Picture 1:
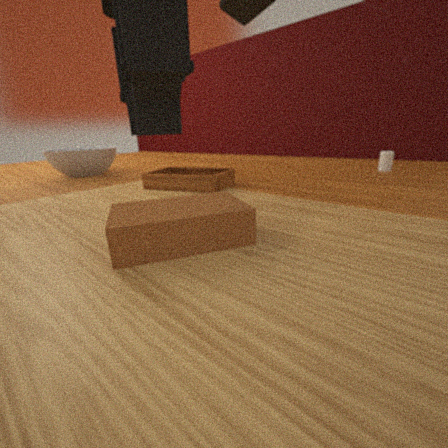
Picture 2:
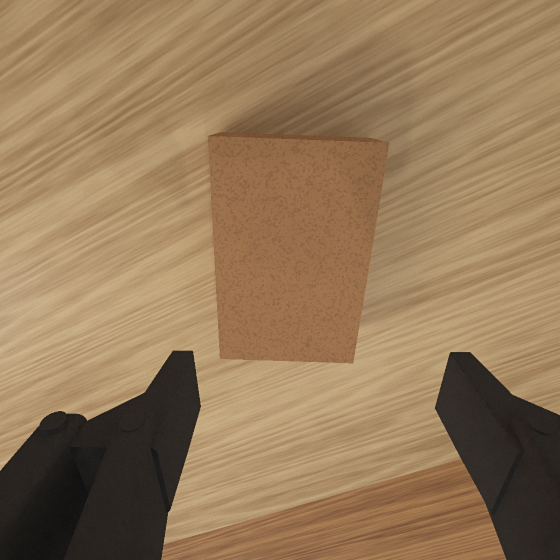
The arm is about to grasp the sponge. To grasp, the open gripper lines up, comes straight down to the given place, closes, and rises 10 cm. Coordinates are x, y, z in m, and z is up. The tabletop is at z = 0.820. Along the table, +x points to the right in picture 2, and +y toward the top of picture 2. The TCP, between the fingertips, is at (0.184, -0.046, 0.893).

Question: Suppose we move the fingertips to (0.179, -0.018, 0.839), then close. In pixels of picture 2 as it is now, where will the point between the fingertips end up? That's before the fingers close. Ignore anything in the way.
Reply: (294, 226)

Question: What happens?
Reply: It's held firmly, and lifts cleanly.

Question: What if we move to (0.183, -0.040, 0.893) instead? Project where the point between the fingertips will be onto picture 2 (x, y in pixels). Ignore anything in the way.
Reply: (315, 364)

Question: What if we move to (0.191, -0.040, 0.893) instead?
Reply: (344, 365)

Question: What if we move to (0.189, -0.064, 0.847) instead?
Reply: (318, 337)

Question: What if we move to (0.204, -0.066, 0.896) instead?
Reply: (385, 442)

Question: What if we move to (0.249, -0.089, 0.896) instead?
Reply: (514, 490)

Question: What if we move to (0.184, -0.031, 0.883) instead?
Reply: (318, 317)

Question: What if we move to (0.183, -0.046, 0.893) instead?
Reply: (315, 381)
